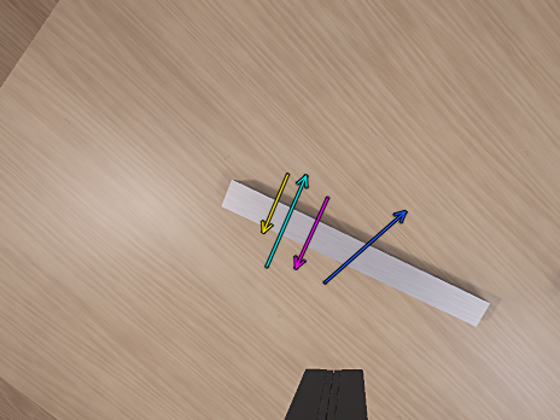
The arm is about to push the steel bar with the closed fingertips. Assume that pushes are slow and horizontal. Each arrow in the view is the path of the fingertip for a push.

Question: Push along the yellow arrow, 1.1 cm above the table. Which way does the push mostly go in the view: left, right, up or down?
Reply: down

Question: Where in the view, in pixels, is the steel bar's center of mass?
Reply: (359, 254)

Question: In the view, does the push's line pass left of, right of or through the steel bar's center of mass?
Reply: Left of it

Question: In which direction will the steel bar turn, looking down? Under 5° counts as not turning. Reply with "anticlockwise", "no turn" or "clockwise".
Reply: anticlockwise
